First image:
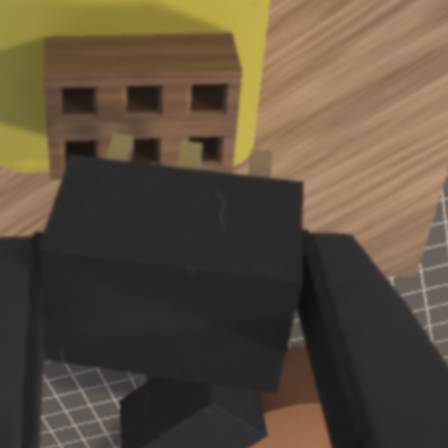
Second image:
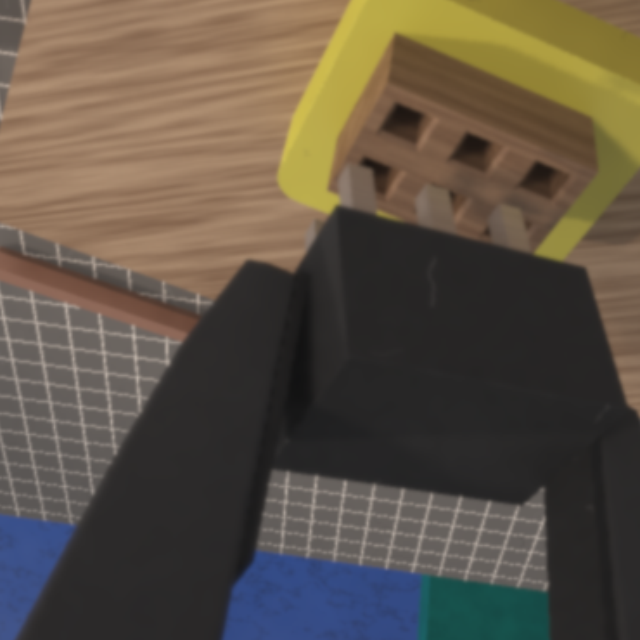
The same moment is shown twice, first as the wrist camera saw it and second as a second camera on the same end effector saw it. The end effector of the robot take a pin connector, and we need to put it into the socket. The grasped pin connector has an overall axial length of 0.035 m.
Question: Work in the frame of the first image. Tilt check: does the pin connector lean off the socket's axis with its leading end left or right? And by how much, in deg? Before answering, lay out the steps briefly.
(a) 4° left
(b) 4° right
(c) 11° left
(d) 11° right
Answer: Leading end at (189, 177)
30 mm back along its center line: (168, 298)
If it were straight, that would be at (207, 301)
The difference has a component of 38.8 px left
At about 6.57 px/mm, that's 38.8 / 6.57 = 5.9 mm
Its rear end leans asin(5.9 / 30) = 11° that way, so its leading end points right
So: d
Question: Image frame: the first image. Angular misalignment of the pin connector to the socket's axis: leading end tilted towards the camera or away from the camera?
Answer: away
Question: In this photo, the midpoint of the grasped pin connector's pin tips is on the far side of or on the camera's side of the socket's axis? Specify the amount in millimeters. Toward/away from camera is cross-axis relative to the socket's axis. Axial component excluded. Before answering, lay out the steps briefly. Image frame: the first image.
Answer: The first image: leading end at (189, 177), socket at (142, 128)
The second image: leading end at (412, 221), socket at (459, 181)
Let g be the gap along the axis, d the offset away from the first image's camera, and s the offset to the right in the first image
s ≈ 7.4 mm
In the first image it looks 9.5 mm out along the axis: 0.59 g + 0.81 d - 0.03 s = 9.5
In the second image it looks 6.2 mm out along the axis: 0.66 g - 0.72 d - 0.23 s = 6.2
Solving: g = 14.0 mm, d = 1.8 mm
So: 1.8 mm to the far side
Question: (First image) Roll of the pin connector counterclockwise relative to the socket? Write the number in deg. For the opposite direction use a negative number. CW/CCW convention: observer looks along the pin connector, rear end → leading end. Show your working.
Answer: Across its leading end, its midline runs from (112, 168) to (266, 186)
Matched to the socket, that would run from (112, 169) to (267, 185)
So it's rolled about 1° clockwise
So: -1
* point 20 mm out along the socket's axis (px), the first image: (148, 196)
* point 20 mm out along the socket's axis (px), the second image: (455, 273)
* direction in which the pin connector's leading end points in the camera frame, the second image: [-0.09, -0.69, 0.72]
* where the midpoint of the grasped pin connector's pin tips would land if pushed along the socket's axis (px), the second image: (418, 160)
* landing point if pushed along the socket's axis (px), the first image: (182, 131)
